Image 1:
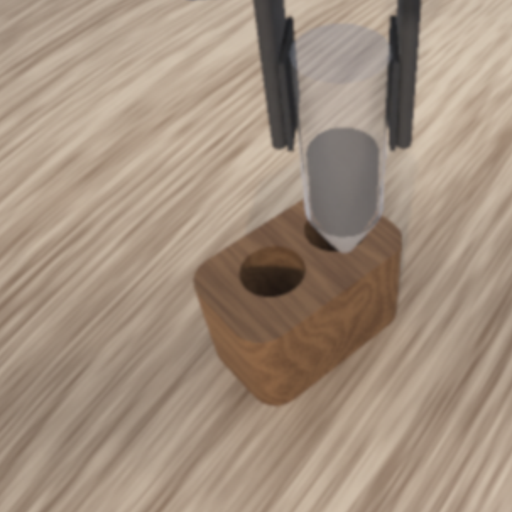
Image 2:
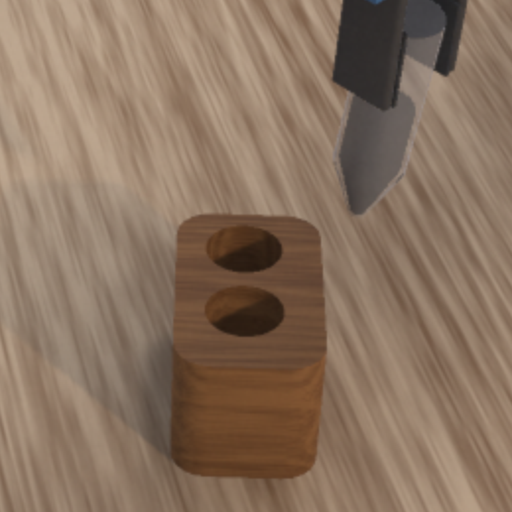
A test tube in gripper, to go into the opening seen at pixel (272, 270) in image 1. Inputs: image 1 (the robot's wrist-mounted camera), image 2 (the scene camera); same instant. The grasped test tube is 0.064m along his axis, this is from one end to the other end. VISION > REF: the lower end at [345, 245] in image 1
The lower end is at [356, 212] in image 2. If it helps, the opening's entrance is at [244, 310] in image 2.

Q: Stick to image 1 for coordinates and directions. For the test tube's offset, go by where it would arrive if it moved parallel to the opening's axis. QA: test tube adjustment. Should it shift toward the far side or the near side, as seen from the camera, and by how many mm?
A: Far side, 19.1 mm
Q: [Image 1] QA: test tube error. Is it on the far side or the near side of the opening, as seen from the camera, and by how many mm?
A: Near side, 19.1 mm
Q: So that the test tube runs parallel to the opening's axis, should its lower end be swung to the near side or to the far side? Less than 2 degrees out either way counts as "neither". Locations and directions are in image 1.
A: Near side
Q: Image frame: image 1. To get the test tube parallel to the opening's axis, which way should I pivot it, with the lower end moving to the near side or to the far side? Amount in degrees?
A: Near side, 8 degrees
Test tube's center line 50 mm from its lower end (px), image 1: [341, 105]
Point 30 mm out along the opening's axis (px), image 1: [261, 203]
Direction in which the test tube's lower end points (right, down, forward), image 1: [-0.01, 0.50, 0.86]
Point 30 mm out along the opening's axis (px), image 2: [249, 222]
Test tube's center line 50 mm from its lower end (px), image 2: [395, 60]
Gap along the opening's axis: 29.4 mm
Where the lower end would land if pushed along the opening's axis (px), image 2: [347, 298]
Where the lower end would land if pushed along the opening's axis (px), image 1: [346, 310]
